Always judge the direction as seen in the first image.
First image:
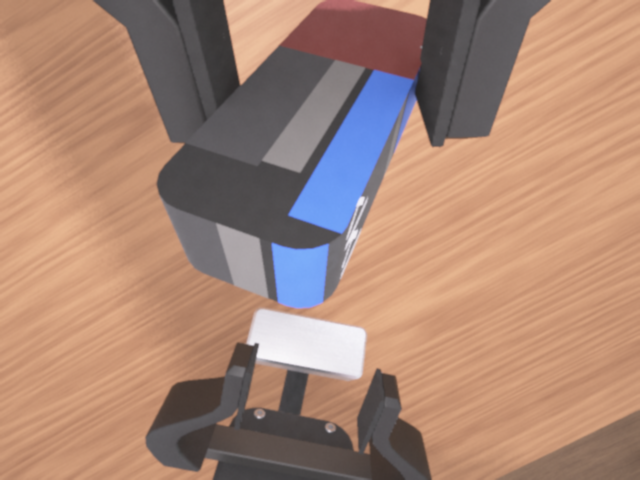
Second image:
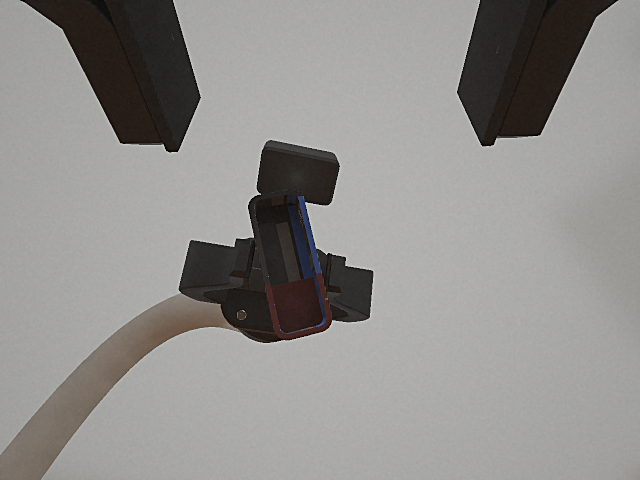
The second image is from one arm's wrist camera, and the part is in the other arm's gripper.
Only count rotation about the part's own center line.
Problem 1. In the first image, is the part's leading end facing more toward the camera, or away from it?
Away
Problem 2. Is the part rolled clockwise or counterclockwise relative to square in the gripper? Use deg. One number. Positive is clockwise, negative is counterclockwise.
+22
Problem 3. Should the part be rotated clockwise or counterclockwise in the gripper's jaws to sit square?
Counterclockwise
